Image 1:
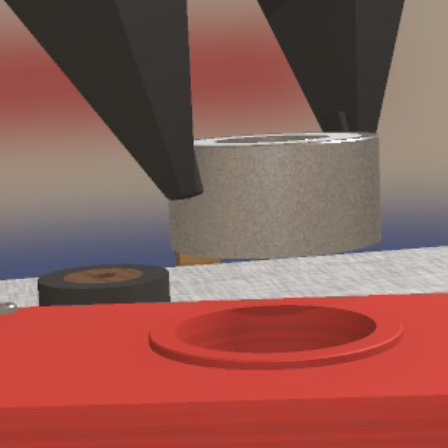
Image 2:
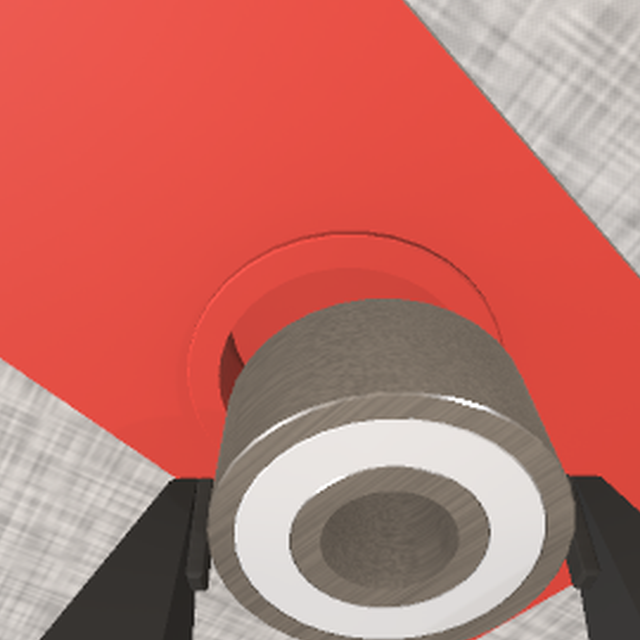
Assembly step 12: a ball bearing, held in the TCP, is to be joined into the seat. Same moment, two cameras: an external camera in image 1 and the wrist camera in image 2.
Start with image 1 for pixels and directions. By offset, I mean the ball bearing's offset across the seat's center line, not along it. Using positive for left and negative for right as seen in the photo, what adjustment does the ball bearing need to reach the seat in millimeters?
+1 mm
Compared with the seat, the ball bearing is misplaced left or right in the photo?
Right
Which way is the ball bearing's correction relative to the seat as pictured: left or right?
Left
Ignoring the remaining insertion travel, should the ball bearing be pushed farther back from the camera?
Yes.
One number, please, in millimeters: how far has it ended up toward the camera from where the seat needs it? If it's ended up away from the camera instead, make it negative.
+6 mm
